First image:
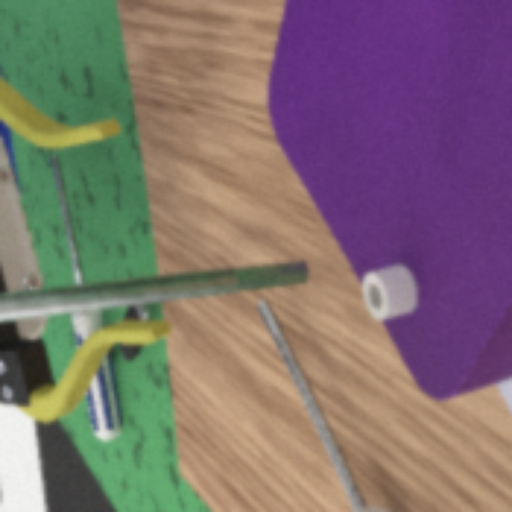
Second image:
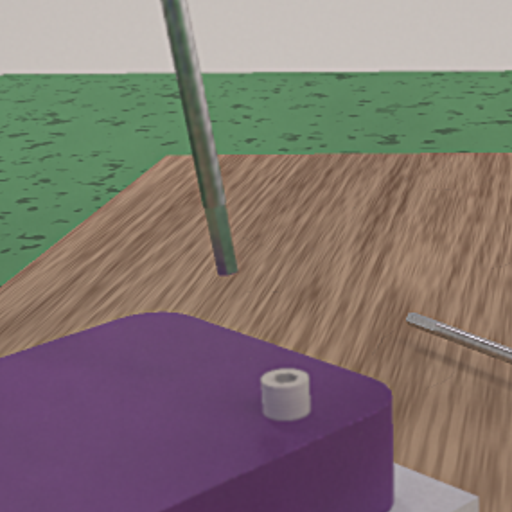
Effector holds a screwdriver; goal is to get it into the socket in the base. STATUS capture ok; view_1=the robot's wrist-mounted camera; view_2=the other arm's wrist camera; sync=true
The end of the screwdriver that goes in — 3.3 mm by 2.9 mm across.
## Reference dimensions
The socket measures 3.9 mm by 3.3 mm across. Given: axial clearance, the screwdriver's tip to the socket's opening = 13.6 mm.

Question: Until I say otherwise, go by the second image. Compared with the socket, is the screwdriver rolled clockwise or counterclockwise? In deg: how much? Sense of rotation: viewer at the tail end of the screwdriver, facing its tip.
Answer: Hard to tell from this view: probably between 12° counterclockwise and 47° counterclockwise. I'd look again from closer, or from another side.

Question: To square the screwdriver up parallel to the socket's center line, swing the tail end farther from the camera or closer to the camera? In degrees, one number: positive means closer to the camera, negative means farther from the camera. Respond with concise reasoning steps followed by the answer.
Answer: Tip at (228, 272)
30 mm back along its center line: (185, 57)
If it were straight, that would be at (212, 52)
The difference has a component of 1.5 px closer to the camera
At about 1.11 px/mm, that's 1.5 / 1.11 = 1.4 mm
Its tail end leans asin(1.4 / 30) = 3° that way, so its tip points farther from the camera
Answer: -3

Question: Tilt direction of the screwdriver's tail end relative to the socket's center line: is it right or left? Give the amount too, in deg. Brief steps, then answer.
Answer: Tip at (228, 272)
30 mm back along its center line: (185, 57)
If it were straight, that would be at (212, 52)
The difference has a component of 27.2 px left
At about 7.72 px/mm, that's 27.2 / 7.72 = 3.5 mm
Its tail end leans asin(3.5 / 30) = 7° that way, so its tip points right
Answer: 7° left

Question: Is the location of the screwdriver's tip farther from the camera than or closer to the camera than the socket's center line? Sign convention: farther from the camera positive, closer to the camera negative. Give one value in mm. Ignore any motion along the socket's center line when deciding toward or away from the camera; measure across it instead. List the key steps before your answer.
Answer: The second image: tip at (228, 272), socket at (284, 378)
The first image: tip at (304, 271), socket at (375, 296)
Let g be the gap along the axis, d the offset away from the second image's camera, and s the offset to the right in the second image
s ≈ -6.8 mm
In the second image it looks 15.2 mm out along the axis: 0.92 g + 0.38 d + 0.01 s = 15.2
In the first image it looks 8.0 mm out along the axis: 0.88 g - 0.47 d + 0.09 s = 8.0
Solving: g = 13.6 mm, d = 7.2 mm
Answer: 7.2

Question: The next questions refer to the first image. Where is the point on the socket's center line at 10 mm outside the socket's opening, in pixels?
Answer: (313, 313)

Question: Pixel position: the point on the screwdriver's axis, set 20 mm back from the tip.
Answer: (156, 288)

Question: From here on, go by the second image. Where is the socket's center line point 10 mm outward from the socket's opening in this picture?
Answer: (280, 309)

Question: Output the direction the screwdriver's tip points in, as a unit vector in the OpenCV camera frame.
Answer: [0.17, 0.89, 0.42]

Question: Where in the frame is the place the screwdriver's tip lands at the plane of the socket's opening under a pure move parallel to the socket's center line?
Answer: (235, 362)

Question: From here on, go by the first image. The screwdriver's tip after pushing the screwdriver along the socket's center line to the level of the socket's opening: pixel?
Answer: (392, 248)
